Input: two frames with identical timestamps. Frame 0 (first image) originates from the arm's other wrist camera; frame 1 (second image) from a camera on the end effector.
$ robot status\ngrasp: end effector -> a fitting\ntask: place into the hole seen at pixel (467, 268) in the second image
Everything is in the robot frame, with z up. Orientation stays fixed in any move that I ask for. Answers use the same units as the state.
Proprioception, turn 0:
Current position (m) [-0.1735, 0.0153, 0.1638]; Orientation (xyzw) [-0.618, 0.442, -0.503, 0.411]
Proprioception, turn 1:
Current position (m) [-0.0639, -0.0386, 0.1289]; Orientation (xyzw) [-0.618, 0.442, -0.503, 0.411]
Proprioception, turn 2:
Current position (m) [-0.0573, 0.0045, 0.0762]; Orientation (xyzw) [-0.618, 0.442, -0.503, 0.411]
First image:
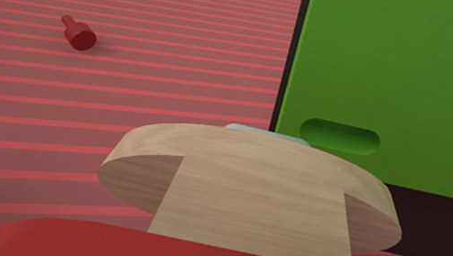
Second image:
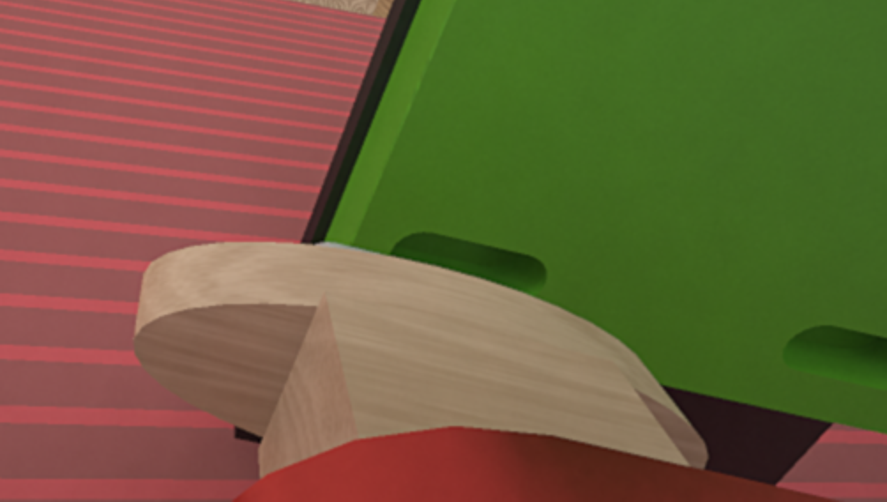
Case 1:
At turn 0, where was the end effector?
[-0.1735, 0.0153, 0.1638]
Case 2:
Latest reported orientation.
[-0.618, 0.442, -0.503, 0.411]
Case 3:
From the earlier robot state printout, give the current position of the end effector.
[-0.0573, 0.0045, 0.0762]
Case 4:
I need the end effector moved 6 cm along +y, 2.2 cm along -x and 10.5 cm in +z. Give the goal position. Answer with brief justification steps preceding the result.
Now at [-0.0573, 0.0045, 0.0762]
Move by [-0.0220, 0.0600, 0.1050]
x: -0.0573 - 0.0220 = -0.0793
y: 0.0045 + 0.0600 = 0.0645
z: 0.0762 + 0.1050 = 0.1812
So: [-0.0793, 0.0645, 0.1812]
